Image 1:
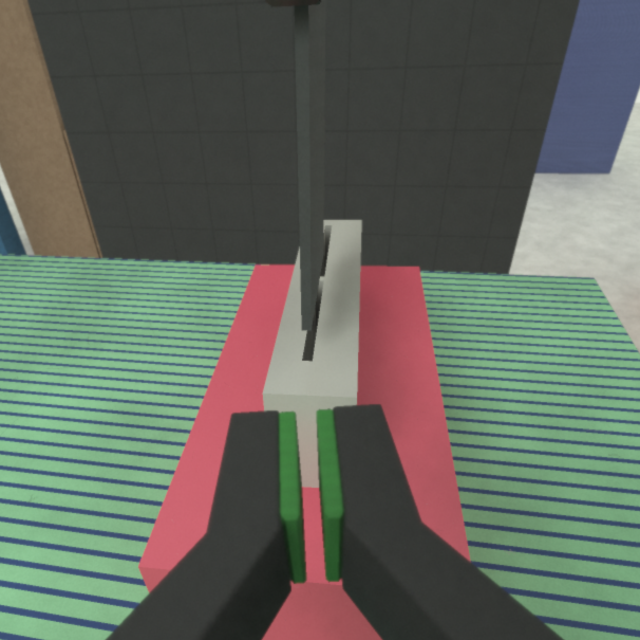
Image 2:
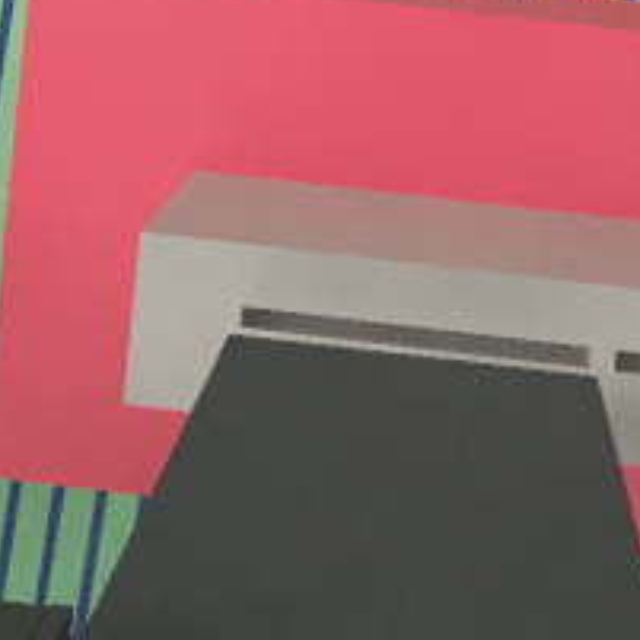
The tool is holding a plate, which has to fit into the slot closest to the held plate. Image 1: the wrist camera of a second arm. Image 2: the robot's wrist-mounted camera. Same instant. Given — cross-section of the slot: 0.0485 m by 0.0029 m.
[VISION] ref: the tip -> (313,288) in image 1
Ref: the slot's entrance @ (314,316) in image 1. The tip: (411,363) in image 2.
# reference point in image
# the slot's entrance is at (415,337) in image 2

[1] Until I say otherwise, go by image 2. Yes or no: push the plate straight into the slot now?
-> Yes. It's lined up and straight, so guide it straight in.
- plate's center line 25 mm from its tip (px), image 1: (313,203)
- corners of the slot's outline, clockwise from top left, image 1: (315,280), (324,280), (312,361), (301,360)
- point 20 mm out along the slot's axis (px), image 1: (313,255)
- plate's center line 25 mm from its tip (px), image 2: (402,453)
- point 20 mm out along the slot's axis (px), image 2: (408,398)
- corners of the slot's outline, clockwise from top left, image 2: (241,306), (592,347), (589,368), (239,327)
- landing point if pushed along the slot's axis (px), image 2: (414,336)
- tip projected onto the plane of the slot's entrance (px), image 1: (314,316)
